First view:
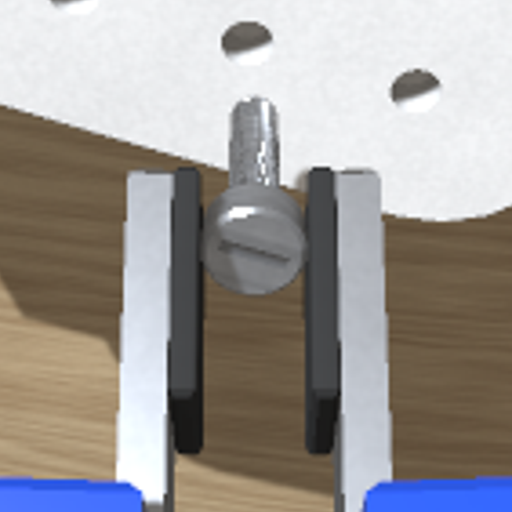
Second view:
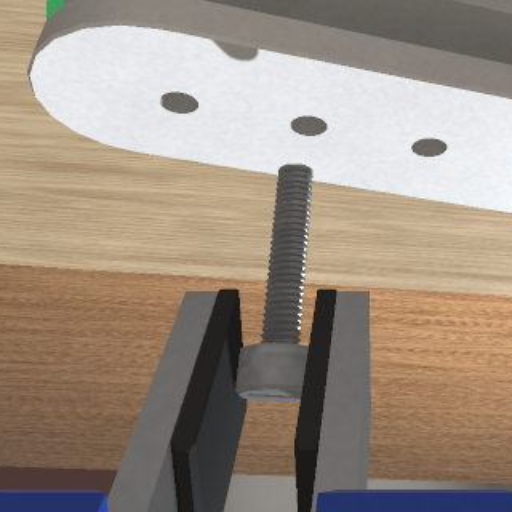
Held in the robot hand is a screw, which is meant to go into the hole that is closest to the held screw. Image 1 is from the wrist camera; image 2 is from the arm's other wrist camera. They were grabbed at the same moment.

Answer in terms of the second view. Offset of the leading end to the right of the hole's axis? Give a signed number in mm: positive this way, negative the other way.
-1.0
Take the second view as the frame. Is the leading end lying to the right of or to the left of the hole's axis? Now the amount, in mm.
left, 1.0 mm
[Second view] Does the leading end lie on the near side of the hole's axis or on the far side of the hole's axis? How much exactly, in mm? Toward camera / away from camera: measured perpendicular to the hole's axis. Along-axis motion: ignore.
near side, 2.6 mm
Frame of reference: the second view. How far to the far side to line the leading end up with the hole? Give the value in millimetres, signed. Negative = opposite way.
2.6
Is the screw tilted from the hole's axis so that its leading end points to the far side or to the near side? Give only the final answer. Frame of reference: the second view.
near side
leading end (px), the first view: (254, 116)
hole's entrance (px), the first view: (247, 43)
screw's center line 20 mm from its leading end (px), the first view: (254, 239)
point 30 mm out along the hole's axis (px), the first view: (245, 259)
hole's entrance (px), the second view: (308, 126)
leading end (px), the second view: (295, 170)
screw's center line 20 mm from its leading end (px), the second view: (277, 371)
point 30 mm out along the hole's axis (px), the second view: (281, 405)
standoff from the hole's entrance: 7.3 mm
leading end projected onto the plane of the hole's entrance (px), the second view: (302, 113)
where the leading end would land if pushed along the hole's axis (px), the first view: (254, 70)
